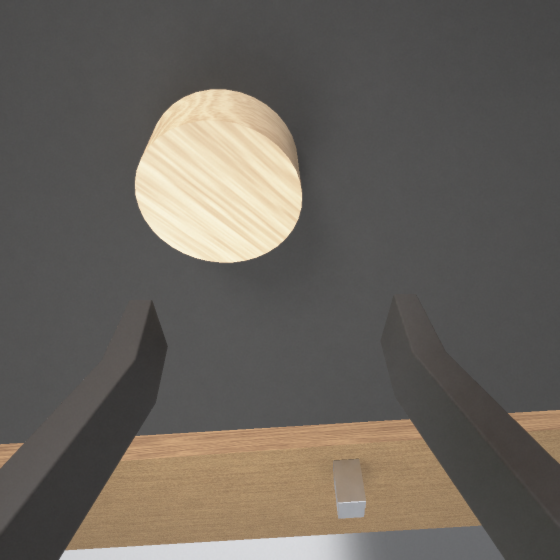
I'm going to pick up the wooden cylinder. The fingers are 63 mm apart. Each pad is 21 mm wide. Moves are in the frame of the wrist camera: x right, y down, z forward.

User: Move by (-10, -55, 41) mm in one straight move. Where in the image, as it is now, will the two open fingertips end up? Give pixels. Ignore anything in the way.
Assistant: (167, 168) and (332, 165)

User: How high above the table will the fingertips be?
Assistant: 10 mm

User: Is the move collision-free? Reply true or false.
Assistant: false
